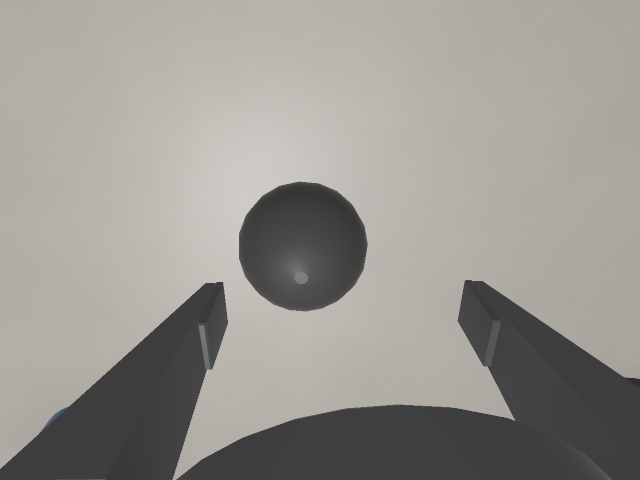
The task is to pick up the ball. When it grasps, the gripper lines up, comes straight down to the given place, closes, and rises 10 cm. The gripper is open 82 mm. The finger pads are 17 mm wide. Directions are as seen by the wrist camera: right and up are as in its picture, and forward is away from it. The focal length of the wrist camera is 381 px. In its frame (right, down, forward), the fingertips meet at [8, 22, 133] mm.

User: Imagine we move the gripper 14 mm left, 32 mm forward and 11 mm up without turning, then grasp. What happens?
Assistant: It slips out of the fingers as they lift.

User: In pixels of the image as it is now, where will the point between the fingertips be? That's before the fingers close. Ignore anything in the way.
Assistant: [306, 264]
